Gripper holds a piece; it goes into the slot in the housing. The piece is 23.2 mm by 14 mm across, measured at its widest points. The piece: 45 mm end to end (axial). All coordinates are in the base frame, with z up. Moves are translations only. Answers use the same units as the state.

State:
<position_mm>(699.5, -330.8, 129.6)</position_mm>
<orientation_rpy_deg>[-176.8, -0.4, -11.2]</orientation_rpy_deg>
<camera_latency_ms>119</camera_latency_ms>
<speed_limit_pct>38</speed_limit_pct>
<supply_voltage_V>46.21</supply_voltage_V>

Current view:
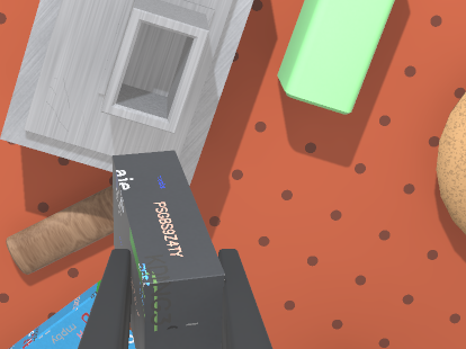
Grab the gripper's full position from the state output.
(699.5, -330.8, 129.6)
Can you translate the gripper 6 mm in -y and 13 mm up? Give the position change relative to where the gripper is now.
(0.0, -6.0, 13.0)
